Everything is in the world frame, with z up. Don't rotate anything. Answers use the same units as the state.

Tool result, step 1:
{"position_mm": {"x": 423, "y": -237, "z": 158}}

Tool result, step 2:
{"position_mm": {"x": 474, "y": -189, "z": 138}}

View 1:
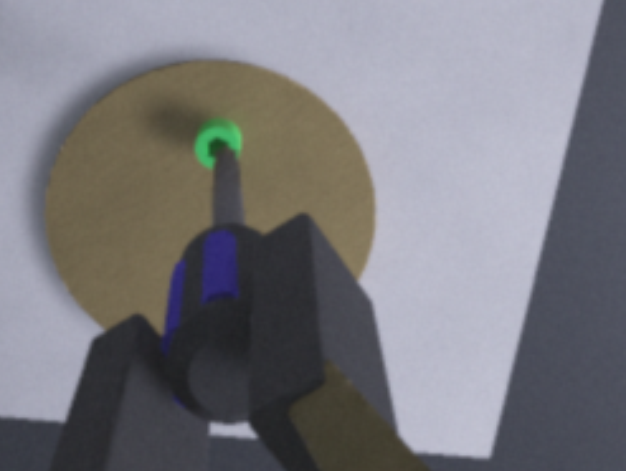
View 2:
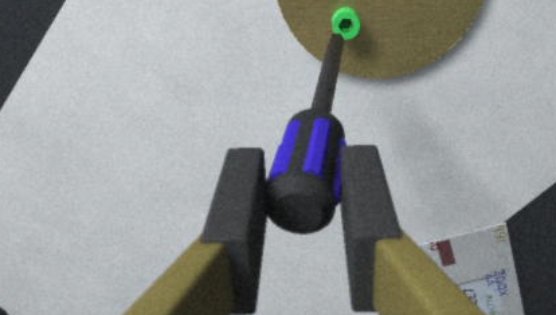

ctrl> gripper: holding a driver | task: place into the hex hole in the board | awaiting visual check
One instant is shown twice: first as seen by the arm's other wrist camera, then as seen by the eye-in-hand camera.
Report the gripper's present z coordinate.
138

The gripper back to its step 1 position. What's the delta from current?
{"x": -51, "y": -48, "z": 20}
